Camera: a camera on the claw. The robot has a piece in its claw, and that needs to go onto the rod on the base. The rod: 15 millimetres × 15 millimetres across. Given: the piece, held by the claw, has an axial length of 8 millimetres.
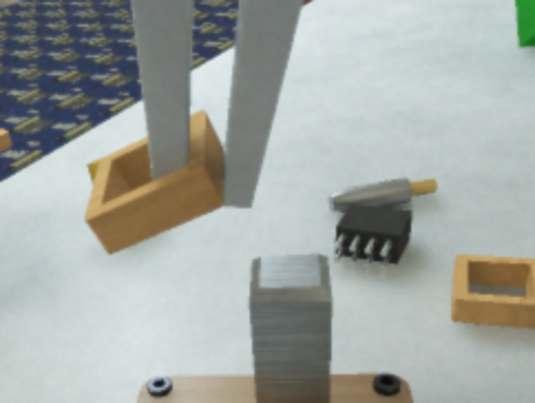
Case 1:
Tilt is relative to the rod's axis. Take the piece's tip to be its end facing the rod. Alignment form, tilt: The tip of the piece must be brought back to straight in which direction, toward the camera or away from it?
The tip must be brought back 3° toward the camera.
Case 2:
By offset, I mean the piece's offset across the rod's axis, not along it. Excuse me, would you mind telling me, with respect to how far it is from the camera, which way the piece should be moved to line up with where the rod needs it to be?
Nearer the camera
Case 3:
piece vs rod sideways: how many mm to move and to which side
21.9 mm, right
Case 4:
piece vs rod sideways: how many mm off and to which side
21.9 mm, left
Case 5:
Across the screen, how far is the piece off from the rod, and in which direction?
21.9 mm to the left
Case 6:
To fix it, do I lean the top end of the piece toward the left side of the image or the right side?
Right side
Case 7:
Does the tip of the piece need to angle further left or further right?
Further left
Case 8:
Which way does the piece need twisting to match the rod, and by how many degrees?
Clockwise, 4°
